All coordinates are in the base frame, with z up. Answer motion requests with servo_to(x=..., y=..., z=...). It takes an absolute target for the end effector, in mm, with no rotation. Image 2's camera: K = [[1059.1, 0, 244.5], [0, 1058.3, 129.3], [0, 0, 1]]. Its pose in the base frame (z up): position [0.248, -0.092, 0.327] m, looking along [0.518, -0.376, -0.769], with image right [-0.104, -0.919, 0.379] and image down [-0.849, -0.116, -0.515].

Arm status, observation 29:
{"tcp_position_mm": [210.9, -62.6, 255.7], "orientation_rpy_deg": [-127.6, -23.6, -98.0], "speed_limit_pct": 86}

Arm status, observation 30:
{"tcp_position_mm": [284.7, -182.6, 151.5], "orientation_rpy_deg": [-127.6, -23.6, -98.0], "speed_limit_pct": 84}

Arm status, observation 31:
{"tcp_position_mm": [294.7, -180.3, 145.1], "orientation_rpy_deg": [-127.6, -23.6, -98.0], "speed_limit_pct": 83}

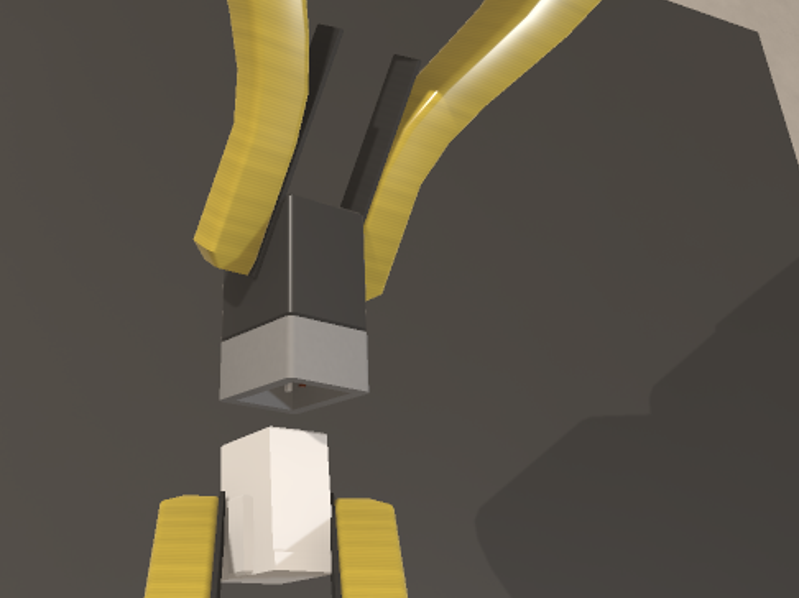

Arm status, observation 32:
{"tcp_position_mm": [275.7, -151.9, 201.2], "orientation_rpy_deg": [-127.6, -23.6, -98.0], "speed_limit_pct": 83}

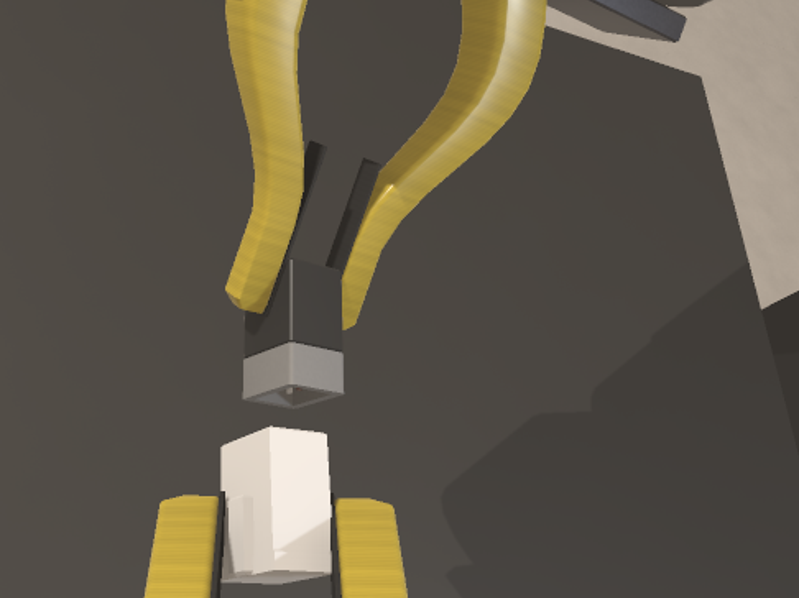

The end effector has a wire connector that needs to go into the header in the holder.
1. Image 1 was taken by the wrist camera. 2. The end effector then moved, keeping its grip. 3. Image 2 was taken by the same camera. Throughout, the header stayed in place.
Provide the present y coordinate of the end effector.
-151.9
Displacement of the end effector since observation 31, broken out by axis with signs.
[-19.0, 28.4, 56.1]
